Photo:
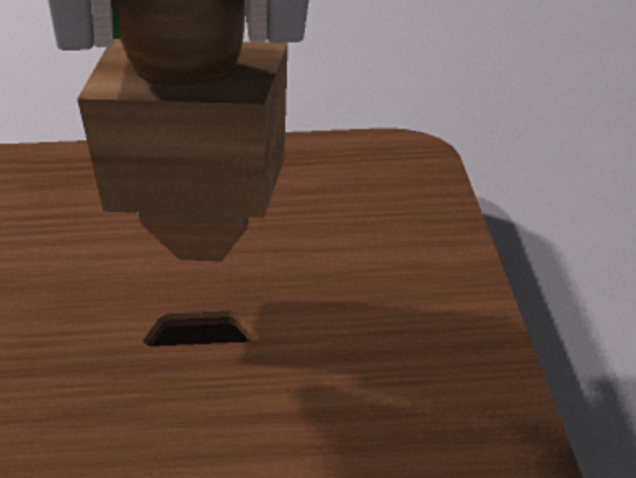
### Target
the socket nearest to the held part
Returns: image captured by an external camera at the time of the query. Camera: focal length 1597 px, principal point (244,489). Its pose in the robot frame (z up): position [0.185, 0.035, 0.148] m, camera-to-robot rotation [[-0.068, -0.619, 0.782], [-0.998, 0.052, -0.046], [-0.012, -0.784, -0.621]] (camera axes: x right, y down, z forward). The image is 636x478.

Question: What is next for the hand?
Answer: Tilt the held part's back end 3° to the right, pivoting on its tip. Twist it 15° anticlockwise, as seen from its back end. Shift the held part 0.7 mm to the left and 2.3 mm further from the camera. Then slide it straight in.
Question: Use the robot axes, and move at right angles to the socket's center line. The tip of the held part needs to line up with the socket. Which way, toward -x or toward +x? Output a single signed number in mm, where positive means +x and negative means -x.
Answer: 2.3
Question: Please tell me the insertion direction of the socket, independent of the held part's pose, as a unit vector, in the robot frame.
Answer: [0.00, 0.00, -1.00]
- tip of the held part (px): (202,255)
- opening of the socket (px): (200,327)
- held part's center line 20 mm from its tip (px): (190,132)
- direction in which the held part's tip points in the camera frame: [0.06, 0.76, 0.64]
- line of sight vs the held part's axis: 58°
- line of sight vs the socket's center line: 57°
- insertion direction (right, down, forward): [0.01, 0.78, 0.62]
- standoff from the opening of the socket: 14.2 mm
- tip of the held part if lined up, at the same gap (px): (197,247)
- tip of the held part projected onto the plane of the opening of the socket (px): (204,335)
